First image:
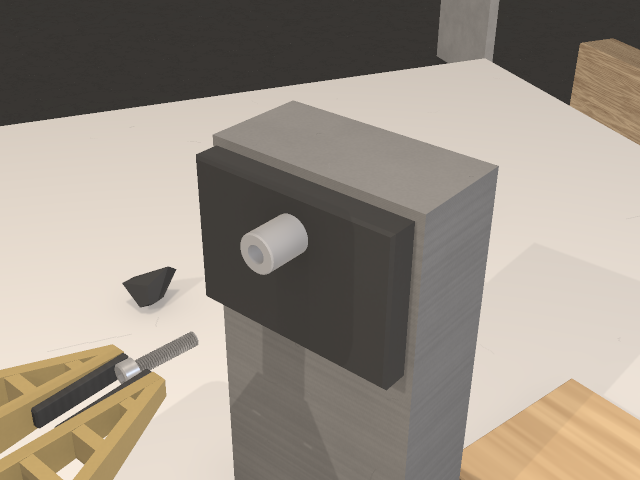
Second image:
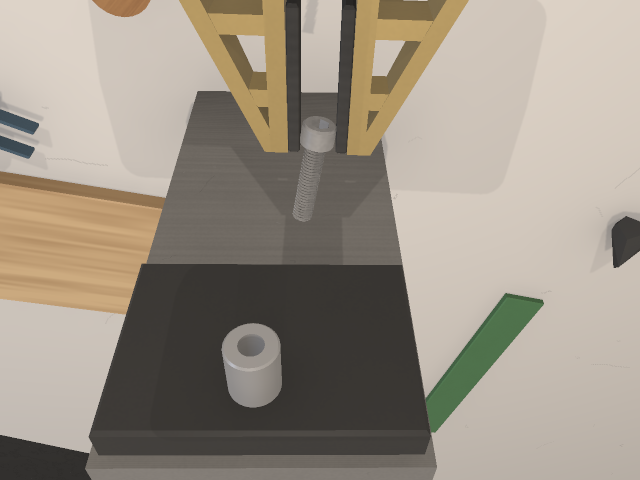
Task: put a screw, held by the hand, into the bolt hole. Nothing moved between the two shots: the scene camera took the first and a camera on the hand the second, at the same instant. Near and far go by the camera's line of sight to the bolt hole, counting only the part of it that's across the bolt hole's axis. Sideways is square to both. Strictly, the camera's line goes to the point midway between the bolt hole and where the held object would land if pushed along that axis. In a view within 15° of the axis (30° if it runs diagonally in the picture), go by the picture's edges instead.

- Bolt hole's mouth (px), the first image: (255, 254)
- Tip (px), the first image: (194, 338)
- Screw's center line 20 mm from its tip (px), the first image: (124, 374)
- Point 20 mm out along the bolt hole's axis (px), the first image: (194, 290)
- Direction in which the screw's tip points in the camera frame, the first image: [0.75, -0.37, 0.55]
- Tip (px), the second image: (302, 215)
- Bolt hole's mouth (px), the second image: (251, 345)
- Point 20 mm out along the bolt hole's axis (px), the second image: (243, 271)
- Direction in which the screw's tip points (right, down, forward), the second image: [-0.17, 0.74, 0.65]
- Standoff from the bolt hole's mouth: 13.2 mm
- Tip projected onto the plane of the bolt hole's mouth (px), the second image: (302, 261)
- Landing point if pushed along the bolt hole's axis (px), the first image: (232, 314)
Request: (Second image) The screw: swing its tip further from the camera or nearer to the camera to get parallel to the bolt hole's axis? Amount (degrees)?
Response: Further, 1°
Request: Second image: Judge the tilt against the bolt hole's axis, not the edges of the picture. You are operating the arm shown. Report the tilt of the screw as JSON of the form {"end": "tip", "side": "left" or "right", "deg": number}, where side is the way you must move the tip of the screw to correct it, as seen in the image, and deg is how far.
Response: {"end": "tip", "side": "right", "deg": 9}
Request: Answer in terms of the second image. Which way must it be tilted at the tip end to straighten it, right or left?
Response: right
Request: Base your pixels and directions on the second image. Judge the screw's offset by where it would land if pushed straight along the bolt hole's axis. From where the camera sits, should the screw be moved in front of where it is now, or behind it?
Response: in front
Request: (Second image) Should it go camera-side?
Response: Yes.
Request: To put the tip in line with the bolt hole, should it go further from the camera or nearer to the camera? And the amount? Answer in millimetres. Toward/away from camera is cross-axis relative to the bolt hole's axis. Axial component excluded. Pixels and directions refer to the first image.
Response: Nearer, 21.8 mm
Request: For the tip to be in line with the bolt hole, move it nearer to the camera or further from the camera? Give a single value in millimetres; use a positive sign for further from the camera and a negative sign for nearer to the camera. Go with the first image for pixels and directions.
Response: -21.8
